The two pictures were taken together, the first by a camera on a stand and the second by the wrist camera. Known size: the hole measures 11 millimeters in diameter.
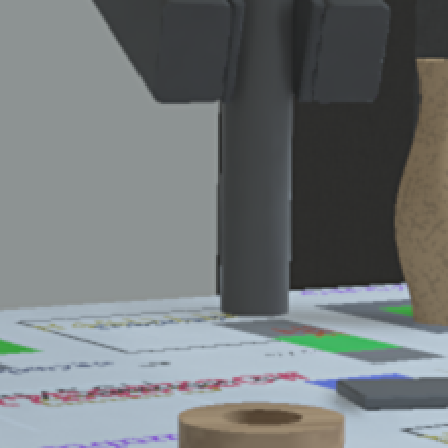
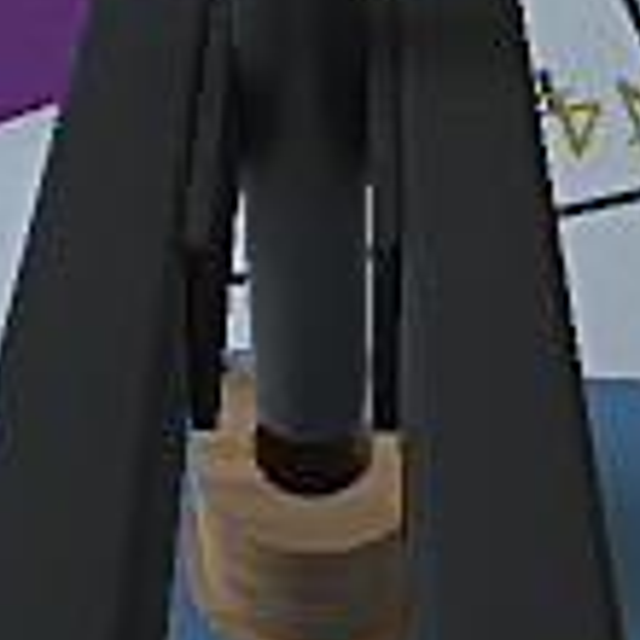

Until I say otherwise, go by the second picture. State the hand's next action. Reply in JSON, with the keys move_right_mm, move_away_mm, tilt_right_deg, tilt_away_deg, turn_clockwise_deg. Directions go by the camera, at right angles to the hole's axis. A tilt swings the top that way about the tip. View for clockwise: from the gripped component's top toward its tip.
{"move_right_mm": 0.1, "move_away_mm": 3.6, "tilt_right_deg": -1, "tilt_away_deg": -2, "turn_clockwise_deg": 0}
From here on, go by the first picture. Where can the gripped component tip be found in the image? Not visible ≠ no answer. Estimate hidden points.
(254, 310)
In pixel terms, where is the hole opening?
(262, 417)
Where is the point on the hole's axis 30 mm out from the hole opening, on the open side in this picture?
(266, 194)
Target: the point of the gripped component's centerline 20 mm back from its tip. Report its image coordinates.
(256, 163)
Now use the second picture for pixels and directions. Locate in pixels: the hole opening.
(314, 444)
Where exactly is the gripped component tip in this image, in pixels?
(309, 397)
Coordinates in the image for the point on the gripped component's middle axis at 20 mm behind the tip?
(306, 251)
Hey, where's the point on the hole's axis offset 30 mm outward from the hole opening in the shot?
(303, 250)
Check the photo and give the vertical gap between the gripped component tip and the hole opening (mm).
13.9
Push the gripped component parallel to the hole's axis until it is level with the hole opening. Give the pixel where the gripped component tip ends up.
(314, 479)
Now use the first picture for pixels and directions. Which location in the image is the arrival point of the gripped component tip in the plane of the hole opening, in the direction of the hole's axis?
(252, 412)
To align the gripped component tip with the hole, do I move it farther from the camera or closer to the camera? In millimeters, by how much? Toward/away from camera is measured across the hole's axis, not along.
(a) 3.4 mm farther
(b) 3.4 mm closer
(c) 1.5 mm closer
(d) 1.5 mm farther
b
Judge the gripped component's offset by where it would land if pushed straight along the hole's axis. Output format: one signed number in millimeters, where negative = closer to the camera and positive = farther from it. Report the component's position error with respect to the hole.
3.4
